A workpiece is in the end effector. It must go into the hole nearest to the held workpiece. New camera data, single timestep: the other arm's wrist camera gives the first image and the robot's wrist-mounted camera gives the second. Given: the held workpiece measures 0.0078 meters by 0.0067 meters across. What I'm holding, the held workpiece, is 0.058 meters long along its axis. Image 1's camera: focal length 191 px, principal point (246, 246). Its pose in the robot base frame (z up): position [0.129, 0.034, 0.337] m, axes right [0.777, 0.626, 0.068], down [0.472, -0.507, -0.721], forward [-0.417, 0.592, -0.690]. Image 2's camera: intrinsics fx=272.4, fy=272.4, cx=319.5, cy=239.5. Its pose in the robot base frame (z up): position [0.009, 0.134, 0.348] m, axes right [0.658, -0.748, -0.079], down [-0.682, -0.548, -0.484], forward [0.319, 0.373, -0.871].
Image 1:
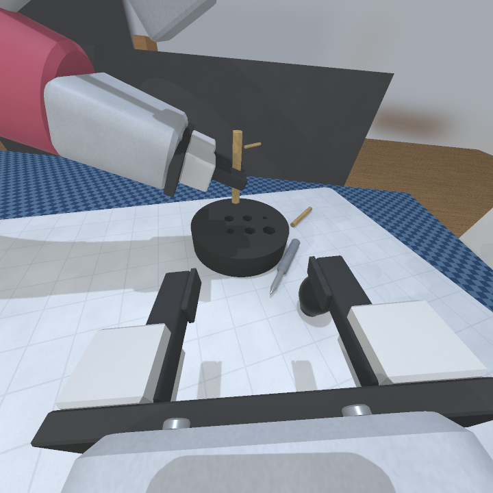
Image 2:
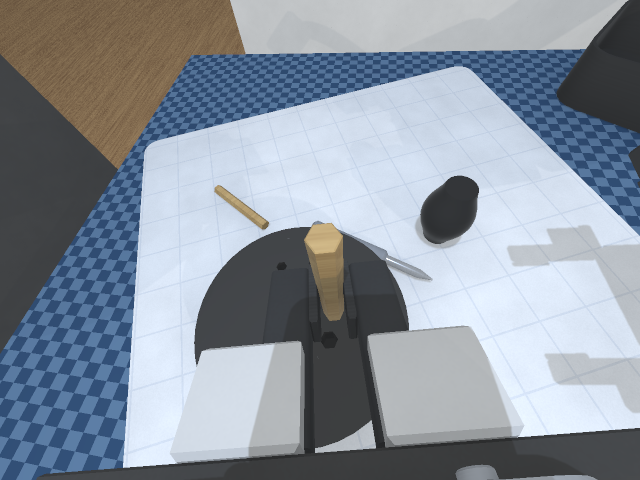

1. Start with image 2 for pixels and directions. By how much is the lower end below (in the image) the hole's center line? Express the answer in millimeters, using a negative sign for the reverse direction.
-4.2
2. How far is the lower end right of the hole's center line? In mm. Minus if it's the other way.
3.8
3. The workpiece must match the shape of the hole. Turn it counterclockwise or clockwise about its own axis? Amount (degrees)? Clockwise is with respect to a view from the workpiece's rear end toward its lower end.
0 degrees
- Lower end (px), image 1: (235, 201)
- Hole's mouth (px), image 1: (230, 231)
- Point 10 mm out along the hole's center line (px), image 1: (230, 223)
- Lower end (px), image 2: (333, 311)
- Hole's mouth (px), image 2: (329, 339)
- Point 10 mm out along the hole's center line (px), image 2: (328, 336)
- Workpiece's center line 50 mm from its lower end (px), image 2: (325, 254)
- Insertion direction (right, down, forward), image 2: [0.08, 0.48, 0.87]
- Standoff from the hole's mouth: 38.6 mm
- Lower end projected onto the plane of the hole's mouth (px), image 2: (336, 331)
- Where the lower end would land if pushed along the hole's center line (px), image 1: (234, 233)
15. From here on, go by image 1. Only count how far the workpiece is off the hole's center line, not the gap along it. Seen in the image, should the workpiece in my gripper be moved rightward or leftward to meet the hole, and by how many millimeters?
Leftward, 4.2 mm
